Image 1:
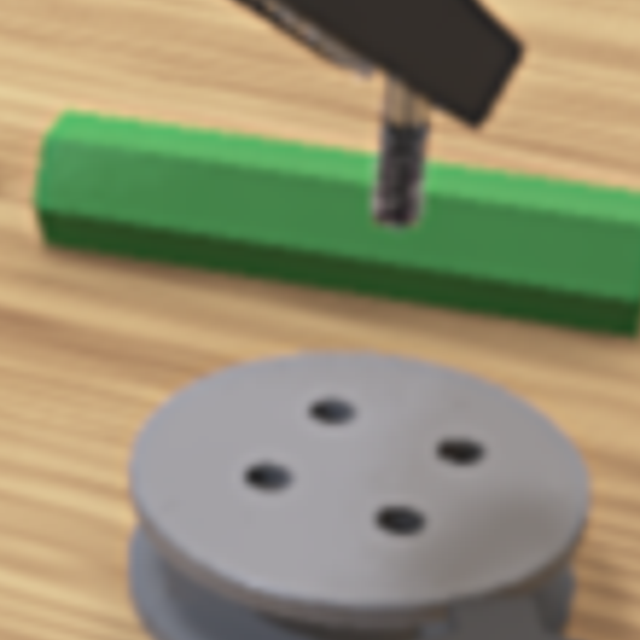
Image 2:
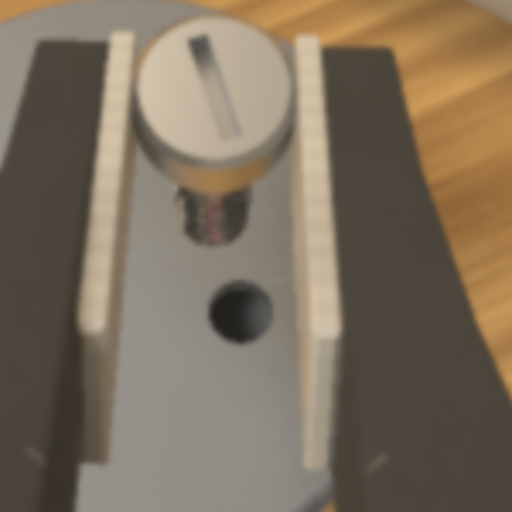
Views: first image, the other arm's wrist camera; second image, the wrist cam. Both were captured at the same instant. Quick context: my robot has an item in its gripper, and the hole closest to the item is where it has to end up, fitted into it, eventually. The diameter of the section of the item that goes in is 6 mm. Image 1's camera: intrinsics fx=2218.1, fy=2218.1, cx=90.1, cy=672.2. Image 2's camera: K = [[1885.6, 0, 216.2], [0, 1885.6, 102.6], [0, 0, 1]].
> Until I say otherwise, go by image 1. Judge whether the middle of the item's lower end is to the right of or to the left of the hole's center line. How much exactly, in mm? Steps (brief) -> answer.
Tip at (395, 218), hole at (400, 520)
Gap along the axis ≈ 43.1 mm
Pushed straight in, it lands at (365, 519)
Its miss has a component of 34.4 px to the left
Scale that way ≈ 7.74 px/mm
Offset = 34.4 / 7.74 = 4.4 mm
=> 4.4 mm left
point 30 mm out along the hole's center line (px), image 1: (423, 317)
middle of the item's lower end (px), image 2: (213, 213)
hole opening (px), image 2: (240, 312)
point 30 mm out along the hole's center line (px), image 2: (247, 224)
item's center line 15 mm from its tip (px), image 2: (213, 150)
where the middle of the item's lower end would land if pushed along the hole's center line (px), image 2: (210, 343)
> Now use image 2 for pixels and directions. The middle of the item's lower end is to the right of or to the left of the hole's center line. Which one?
left
